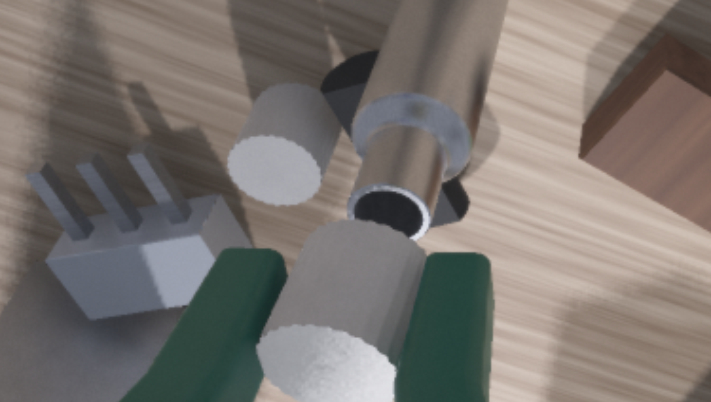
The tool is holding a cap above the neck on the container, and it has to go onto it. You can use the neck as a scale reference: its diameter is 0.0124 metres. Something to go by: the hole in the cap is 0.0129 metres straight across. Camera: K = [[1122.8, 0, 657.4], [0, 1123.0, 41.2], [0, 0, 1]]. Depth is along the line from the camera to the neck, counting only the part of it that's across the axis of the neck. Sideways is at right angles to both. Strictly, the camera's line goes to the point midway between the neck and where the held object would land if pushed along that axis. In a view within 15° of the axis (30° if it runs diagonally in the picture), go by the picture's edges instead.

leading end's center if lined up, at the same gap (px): (371, 271)
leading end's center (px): (370, 265)
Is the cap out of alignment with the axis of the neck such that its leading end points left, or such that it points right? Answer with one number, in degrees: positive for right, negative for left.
4
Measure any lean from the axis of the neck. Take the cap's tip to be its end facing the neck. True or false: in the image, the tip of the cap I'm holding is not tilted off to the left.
True
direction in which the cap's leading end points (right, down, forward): [0.12, -0.62, 0.77]
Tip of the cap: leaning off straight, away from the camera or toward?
Toward
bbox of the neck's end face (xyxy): [346, 184, 430, 246]
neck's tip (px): (388, 216)
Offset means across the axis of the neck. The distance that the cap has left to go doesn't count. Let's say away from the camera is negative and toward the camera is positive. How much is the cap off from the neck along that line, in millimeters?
+1 mm
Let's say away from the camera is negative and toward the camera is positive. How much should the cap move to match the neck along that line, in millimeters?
-1 mm
